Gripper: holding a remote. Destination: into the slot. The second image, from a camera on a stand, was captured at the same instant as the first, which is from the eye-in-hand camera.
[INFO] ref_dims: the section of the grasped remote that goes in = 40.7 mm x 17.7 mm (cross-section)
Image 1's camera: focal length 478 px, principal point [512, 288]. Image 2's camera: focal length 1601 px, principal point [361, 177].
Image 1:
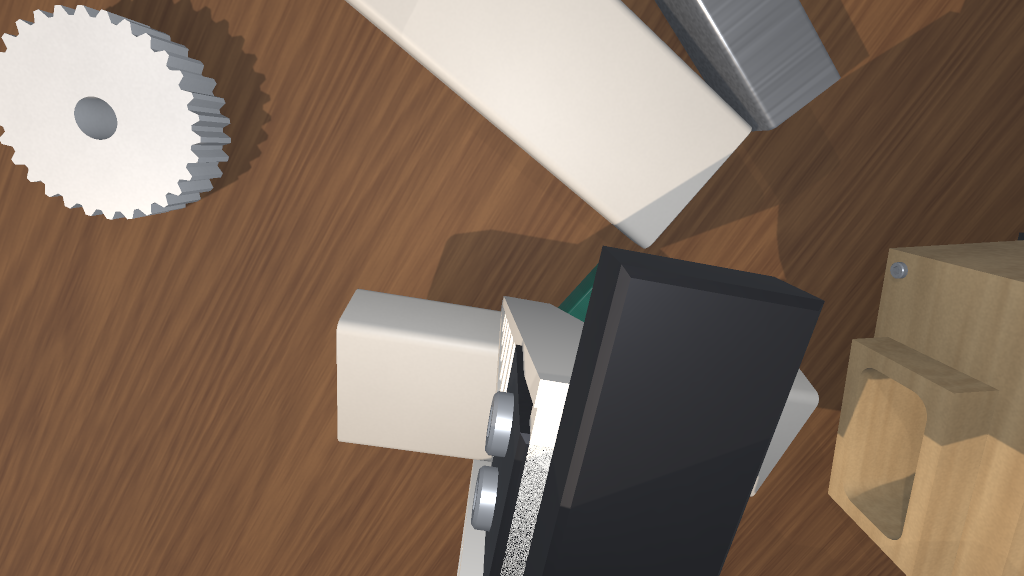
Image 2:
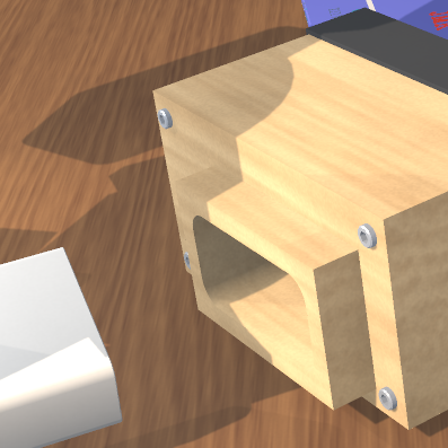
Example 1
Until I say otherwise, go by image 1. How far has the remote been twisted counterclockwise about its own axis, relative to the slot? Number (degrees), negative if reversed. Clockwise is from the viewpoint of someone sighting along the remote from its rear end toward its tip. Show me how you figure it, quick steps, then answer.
Across its tip, its midline runs from [739, 474] to [804, 374]
Matched to the slot, that would run from [747, 488] to [793, 363]
So it's rolled about 15° clockwise
So: -15
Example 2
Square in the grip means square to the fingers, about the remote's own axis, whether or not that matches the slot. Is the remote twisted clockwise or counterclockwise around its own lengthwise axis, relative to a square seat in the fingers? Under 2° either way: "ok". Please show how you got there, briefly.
Across its tip, its midline runs from [739, 474] to [804, 374]
Square in the fingers, that would run from [747, 487] to [793, 363]
So it's rolled about 15° clockwise
So: Clockwise
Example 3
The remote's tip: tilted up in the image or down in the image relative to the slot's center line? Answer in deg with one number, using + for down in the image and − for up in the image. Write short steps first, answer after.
Tip at [769, 428]
50 mm back along its center line: [598, 403]
If it were straight, that would be at [593, 439]
The difference has a component of 34.5 px up in the image
At about 3.74 px/mm, that's 34.5 / 3.74 = 9.2 mm
Its rear end leans asin(9.2 / 50) = 11° that way, so its tip points down in the image
So: 11
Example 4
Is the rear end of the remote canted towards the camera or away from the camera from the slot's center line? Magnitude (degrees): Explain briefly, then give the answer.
If it were straight, the remote would be seen about 63° from end-on
It's seen about 56° from end-on
Its rear end leans 63 - 56 = 7° towards the camera, so its tip points away from the camera
So: Towards, 7°
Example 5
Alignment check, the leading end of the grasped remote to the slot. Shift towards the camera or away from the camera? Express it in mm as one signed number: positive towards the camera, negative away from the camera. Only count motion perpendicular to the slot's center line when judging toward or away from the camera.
-6.2
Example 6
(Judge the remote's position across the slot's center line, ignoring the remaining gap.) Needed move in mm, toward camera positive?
-6.2 mm
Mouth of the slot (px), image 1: [879, 452]
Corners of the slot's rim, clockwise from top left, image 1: [862, 361], [930, 401], [898, 549], [840, 491]
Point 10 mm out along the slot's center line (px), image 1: [845, 454]
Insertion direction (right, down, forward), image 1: [1.00, -0.06, 0.02]
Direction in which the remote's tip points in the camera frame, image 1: [0.98, 0.16, 0.08]
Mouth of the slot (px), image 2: [250, 291]
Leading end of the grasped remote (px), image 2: [92, 332]
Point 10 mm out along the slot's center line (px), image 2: [211, 308]
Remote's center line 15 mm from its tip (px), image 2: [22, 352]
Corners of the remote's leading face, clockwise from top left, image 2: [61, 242], [114, 368], [123, 426], [72, 299]
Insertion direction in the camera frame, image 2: [0.81, -0.34, 0.48]
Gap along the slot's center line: 33.5 mm
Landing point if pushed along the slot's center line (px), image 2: [226, 274]
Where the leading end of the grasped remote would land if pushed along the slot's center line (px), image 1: [885, 420]
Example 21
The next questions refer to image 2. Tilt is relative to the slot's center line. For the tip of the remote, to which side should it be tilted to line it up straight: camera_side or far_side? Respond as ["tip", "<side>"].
["tip", "far_side"]
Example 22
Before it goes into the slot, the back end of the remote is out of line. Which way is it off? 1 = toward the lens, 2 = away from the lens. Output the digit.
2
